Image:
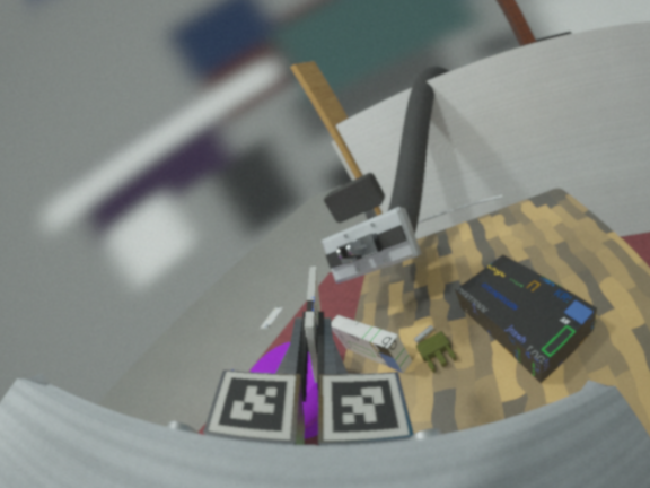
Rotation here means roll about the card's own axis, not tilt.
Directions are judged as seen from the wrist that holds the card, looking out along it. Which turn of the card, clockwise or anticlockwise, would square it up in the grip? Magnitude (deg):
5 deg clockwise
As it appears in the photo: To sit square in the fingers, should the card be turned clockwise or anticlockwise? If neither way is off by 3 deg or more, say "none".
Clockwise
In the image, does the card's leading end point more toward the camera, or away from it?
Away
